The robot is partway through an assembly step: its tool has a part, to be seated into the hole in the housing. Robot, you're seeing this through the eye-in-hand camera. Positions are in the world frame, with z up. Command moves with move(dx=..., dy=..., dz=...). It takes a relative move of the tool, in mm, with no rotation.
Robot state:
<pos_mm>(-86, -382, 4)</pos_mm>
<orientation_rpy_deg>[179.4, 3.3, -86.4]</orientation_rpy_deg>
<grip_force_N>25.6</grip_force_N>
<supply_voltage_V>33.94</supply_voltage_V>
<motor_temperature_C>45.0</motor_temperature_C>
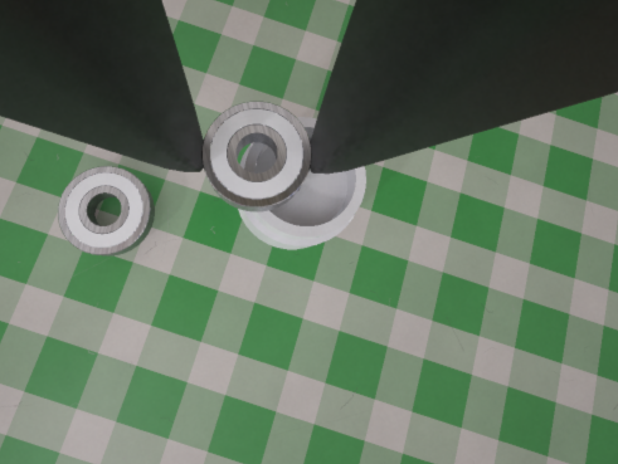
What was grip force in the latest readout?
25.6 N
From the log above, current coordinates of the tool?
(-86, -382, 4)
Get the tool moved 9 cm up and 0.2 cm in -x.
move(dx=-2, dy=0, dz=90)
